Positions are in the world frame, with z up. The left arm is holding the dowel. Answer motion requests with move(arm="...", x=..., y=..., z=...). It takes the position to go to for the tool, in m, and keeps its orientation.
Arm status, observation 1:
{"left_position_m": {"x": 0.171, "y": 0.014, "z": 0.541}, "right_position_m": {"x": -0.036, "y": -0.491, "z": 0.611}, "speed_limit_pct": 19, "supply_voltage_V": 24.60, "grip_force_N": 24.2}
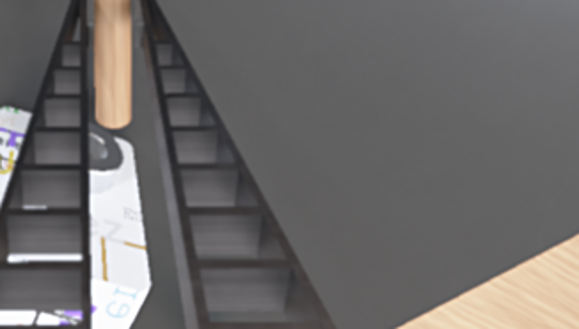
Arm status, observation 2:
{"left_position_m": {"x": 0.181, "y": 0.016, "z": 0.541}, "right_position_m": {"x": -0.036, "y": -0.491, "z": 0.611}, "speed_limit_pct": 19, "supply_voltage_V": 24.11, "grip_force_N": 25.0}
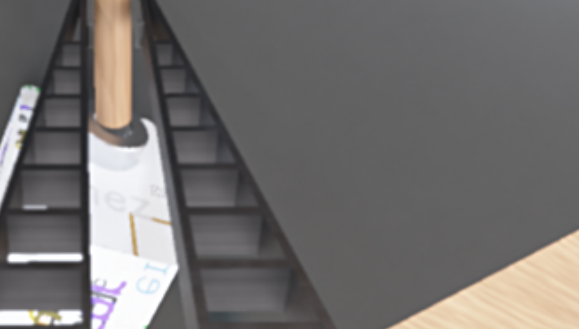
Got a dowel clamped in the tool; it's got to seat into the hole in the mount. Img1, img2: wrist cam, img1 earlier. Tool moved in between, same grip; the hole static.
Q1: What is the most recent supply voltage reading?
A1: 24.11 V

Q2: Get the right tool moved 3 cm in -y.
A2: move(arm="right", x=-0.036, y=-0.521, z=0.611)
